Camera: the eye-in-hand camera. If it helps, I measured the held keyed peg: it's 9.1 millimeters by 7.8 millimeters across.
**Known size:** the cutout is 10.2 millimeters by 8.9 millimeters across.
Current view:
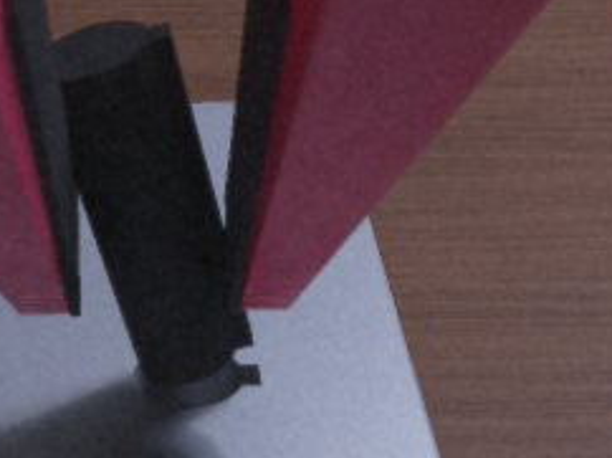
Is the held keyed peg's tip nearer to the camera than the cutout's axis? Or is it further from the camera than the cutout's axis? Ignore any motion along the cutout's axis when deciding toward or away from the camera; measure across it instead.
nearer
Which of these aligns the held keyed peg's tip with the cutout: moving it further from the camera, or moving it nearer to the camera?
further
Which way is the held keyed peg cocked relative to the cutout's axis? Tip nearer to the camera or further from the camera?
further
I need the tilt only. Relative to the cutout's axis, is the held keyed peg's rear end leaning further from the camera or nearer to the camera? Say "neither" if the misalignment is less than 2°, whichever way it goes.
nearer
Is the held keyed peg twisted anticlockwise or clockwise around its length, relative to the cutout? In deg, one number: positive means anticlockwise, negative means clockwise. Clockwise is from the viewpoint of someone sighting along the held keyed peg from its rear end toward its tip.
0.0
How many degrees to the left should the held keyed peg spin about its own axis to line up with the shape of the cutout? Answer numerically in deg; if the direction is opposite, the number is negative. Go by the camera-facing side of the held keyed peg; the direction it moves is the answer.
0.0
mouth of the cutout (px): x=188, y=375
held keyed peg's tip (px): x=188, y=353
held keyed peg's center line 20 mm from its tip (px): x=113, y=116
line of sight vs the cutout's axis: 56.7°
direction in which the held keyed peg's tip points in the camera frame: [0.24, 0.68, 0.69]
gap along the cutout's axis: 2.6 mm
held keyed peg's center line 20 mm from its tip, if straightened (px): x=187, y=99
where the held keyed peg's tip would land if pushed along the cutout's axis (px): x=188, y=382
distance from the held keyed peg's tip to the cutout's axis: 0.9 mm
